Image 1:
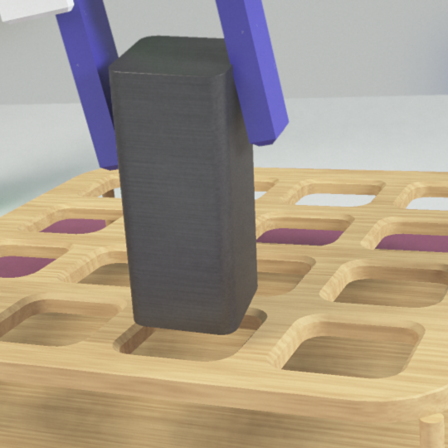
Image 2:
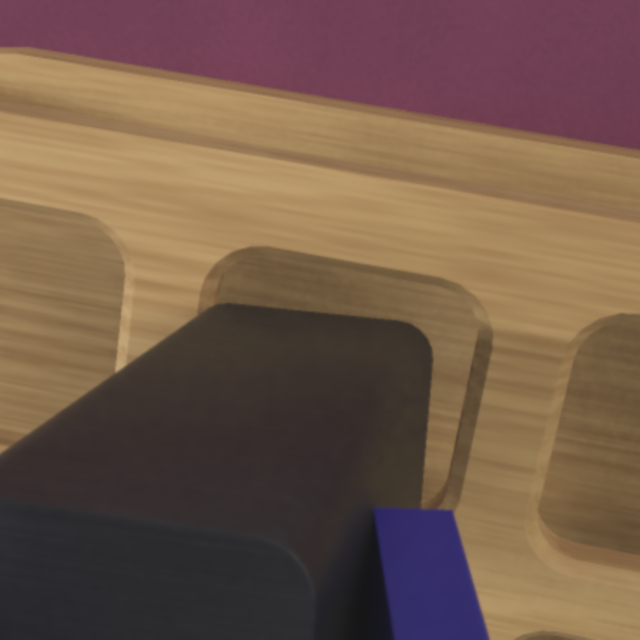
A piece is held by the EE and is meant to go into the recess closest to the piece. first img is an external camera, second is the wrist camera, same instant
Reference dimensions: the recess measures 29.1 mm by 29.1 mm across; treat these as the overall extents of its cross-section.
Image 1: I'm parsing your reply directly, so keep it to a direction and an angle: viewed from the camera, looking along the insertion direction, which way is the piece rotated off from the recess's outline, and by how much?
counterclockwise 6°
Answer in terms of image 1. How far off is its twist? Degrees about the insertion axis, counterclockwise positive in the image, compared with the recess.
+6
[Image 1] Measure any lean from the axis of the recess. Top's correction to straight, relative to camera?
10° away from the camera.
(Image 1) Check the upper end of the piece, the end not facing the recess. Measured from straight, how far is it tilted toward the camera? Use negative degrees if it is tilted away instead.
10°
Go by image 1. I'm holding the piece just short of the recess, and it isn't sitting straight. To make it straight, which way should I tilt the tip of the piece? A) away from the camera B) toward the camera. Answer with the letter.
B
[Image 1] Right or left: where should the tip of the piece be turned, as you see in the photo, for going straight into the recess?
right
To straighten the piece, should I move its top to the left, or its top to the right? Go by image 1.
Top to the left
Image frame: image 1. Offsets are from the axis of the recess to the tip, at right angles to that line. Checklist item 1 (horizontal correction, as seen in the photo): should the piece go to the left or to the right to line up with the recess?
Left
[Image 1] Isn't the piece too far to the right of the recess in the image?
Yes
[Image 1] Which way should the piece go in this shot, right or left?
It should go left.
